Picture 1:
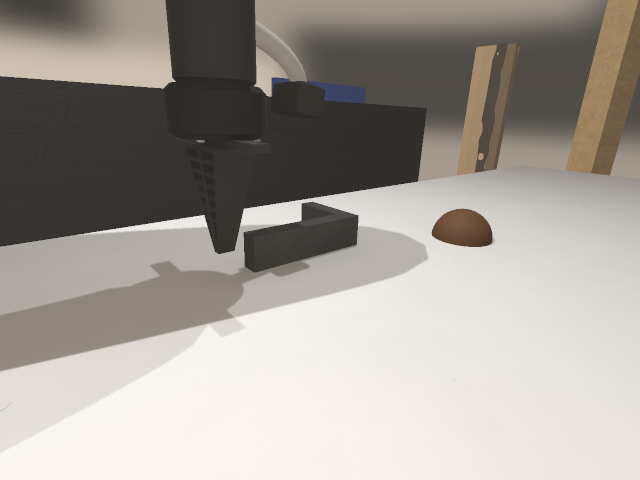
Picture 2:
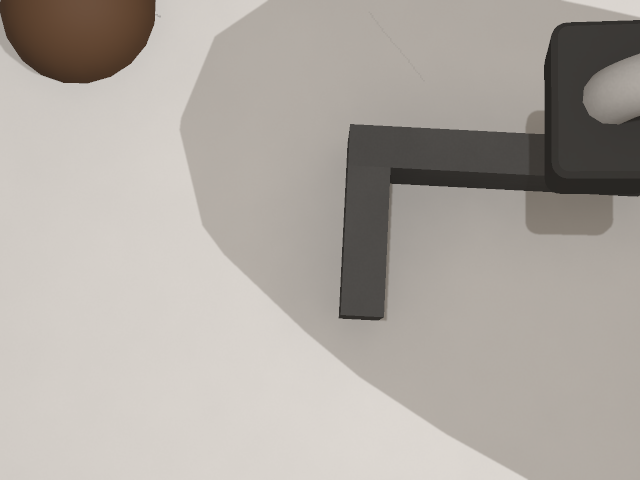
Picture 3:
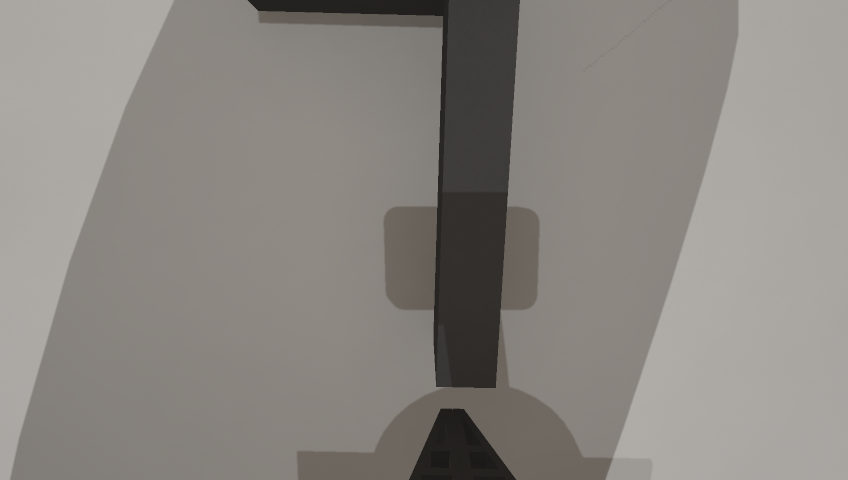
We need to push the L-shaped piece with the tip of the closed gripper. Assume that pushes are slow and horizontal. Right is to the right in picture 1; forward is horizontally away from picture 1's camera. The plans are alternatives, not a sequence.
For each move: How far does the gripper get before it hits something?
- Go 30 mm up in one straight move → All the way
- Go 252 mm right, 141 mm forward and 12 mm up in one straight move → About 13 mm
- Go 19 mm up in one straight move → All the way
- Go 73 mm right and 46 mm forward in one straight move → About 13 mm
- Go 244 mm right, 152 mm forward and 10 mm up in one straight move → About 13 mm
